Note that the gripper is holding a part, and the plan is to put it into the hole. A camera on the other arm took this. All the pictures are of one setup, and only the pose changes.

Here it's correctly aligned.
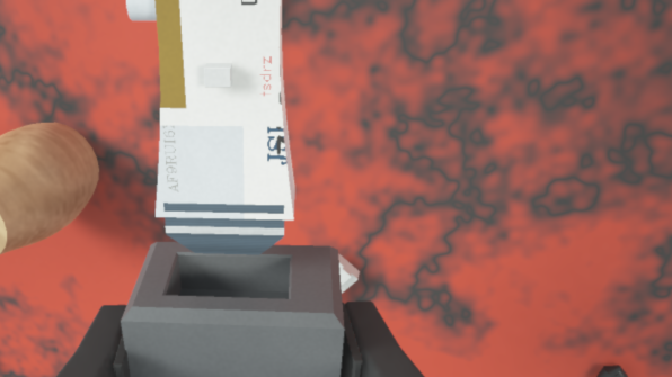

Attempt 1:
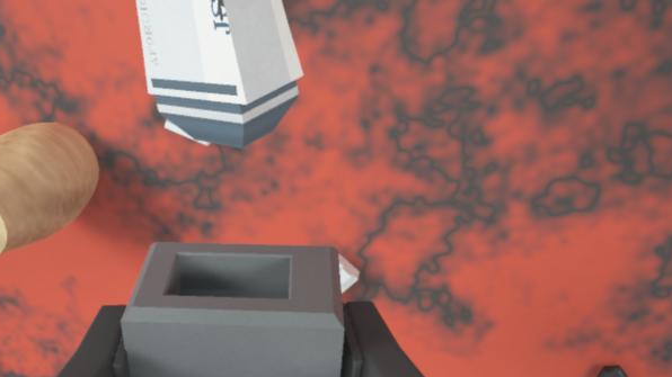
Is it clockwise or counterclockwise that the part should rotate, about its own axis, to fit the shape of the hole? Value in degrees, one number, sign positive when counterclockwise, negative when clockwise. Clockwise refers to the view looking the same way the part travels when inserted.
40
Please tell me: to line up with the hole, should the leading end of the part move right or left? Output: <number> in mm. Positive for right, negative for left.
-1.5
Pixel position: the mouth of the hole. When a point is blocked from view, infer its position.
(230, 274)
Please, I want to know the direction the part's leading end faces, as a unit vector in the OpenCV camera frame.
[0.19, 0.81, 0.55]

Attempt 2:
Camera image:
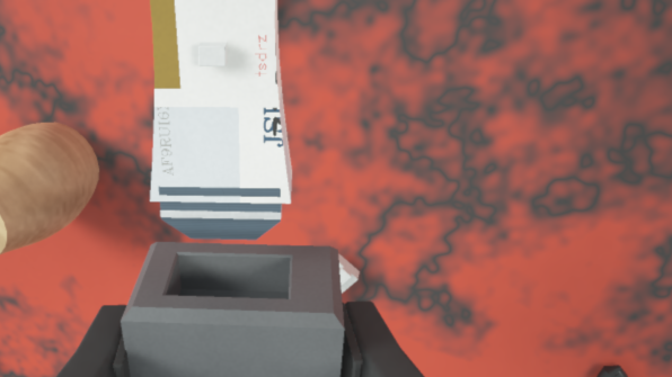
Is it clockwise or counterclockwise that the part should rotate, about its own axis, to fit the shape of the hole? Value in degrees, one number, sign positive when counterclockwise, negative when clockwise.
0
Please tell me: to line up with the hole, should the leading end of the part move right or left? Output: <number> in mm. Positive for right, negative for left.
0.7
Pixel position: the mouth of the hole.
(230, 274)
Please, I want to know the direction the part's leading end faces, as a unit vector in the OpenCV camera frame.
[0.02, 0.82, 0.57]

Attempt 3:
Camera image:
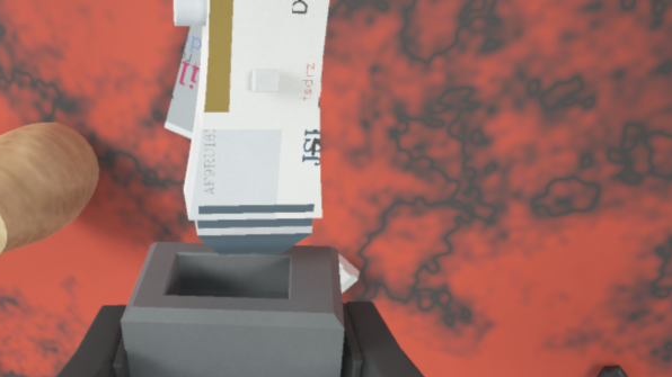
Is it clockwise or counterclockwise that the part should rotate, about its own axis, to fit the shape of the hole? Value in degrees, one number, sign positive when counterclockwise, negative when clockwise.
-13
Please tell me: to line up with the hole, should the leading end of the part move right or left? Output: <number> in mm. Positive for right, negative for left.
-4.1
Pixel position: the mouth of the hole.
(230, 274)
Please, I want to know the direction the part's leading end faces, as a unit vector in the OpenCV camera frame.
[-0.05, 0.83, 0.56]

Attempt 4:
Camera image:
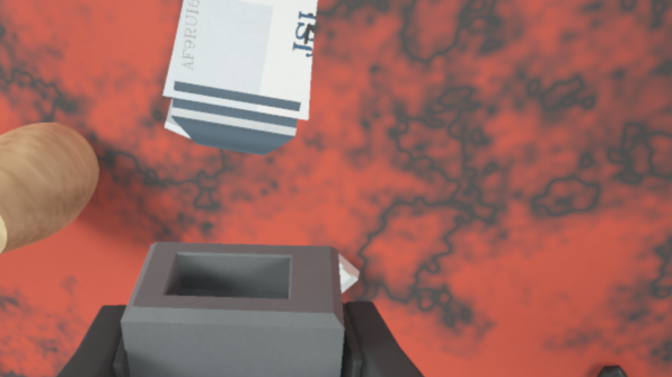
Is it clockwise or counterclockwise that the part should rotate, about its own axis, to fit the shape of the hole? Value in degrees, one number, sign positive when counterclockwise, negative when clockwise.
0
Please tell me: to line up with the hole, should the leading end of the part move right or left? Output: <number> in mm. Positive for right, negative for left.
-1.3
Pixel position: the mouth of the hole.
(230, 274)
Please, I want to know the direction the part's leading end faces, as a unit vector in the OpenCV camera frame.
[-0.14, 0.78, 0.61]

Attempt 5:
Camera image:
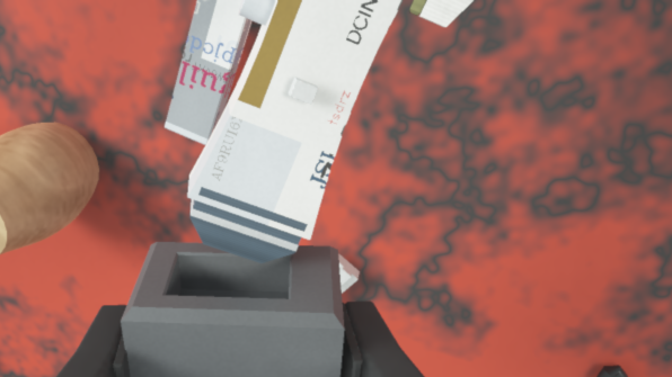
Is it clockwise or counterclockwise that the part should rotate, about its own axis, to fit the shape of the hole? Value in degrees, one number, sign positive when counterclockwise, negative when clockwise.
-6
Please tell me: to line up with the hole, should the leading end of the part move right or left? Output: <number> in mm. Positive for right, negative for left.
-0.6
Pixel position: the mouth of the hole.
(230, 274)
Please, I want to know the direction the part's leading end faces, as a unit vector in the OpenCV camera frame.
[-0.36, 0.82, 0.44]

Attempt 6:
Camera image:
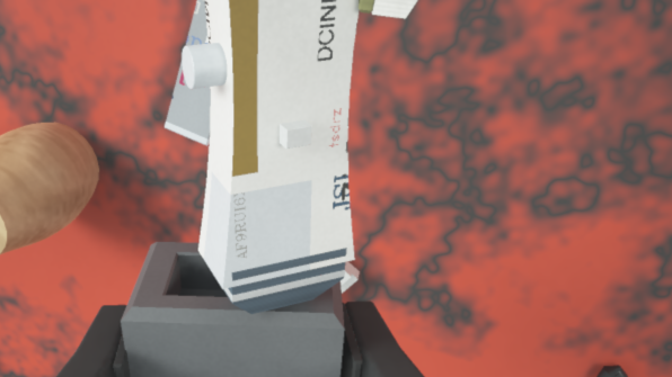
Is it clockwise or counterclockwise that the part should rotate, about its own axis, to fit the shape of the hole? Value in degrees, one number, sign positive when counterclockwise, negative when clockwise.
-26
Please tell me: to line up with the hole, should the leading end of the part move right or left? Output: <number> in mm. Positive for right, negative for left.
-9.3
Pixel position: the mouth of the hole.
(230, 274)
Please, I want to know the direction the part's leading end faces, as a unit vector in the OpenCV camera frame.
[0.01, 0.81, 0.59]

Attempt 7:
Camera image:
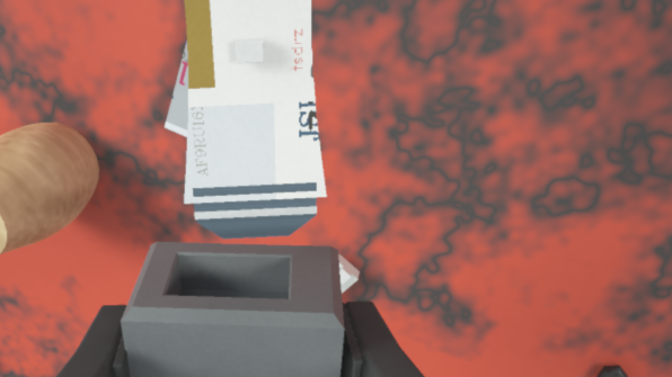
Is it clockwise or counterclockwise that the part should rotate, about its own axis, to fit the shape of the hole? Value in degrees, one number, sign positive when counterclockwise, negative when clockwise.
-6
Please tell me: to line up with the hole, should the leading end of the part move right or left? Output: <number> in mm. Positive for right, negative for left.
-5.6
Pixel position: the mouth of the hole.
(230, 274)
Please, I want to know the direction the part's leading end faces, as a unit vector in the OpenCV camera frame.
[0.05, 0.82, 0.57]
